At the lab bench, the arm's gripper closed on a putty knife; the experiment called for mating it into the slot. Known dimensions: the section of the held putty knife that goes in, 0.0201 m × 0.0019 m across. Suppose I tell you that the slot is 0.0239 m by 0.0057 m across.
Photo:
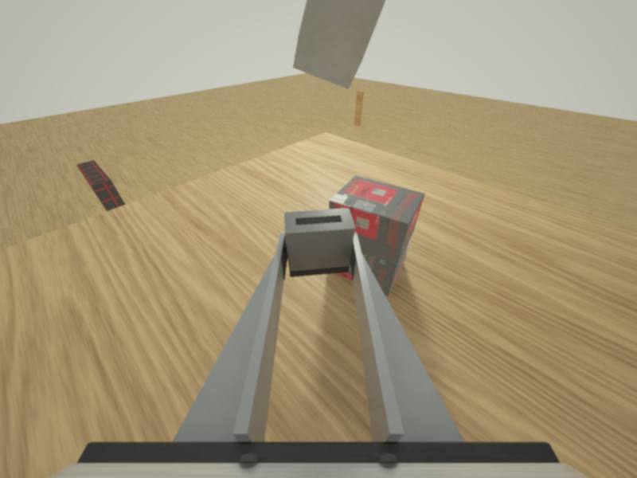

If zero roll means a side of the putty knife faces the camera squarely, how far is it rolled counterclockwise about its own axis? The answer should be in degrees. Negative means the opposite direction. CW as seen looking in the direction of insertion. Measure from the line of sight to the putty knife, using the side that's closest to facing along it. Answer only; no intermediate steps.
13
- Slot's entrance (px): (318, 220)
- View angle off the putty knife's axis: 81°
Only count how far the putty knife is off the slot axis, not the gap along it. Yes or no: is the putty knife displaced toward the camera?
Yes
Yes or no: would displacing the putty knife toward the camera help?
No
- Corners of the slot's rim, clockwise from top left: (295, 218), (340, 215), (342, 221), (295, 225)
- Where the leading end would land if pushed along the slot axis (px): (319, 231)
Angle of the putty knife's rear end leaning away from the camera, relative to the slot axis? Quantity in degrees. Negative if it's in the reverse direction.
2
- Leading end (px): (321, 78)
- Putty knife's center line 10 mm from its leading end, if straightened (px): (322, 38)
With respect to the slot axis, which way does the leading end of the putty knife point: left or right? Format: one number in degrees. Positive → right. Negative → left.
-19
